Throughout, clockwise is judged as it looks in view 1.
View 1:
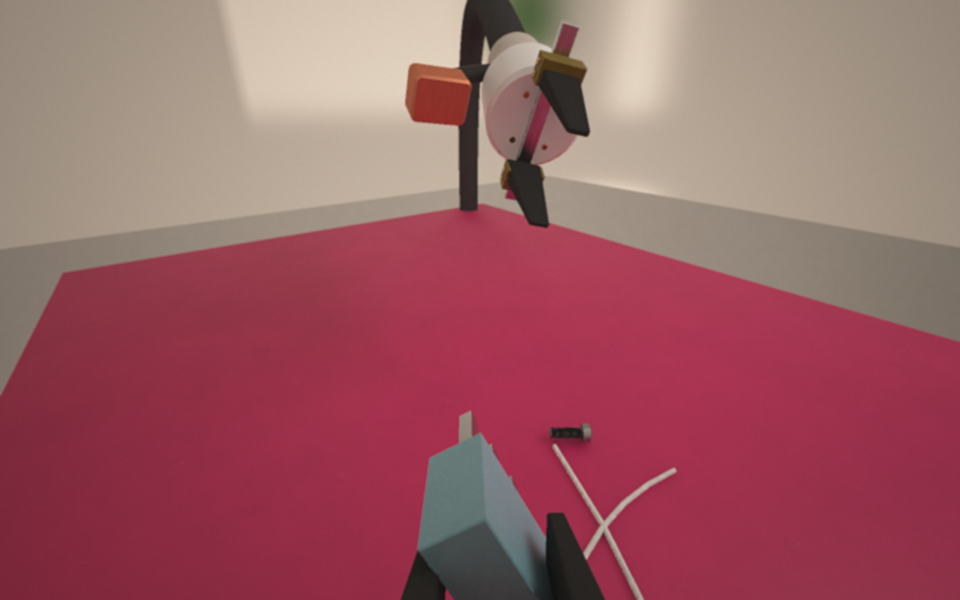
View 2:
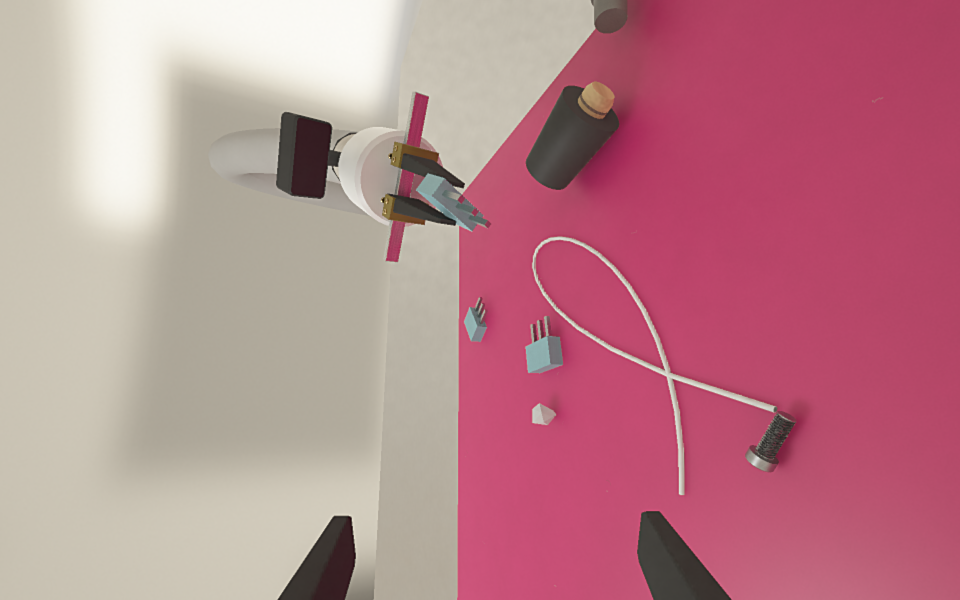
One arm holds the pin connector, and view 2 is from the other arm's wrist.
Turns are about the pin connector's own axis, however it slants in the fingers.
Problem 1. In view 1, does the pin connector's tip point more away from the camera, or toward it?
away
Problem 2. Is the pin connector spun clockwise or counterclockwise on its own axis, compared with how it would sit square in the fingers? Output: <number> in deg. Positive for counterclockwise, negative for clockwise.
28
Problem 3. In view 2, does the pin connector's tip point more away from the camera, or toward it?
toward
